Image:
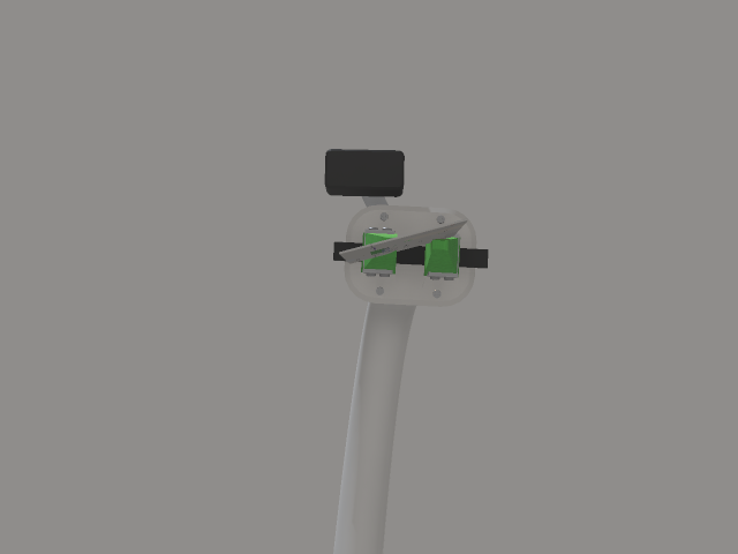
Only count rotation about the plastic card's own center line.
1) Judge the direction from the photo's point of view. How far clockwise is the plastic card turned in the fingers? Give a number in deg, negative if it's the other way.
-18
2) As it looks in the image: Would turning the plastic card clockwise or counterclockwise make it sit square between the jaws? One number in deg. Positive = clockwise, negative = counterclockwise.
18
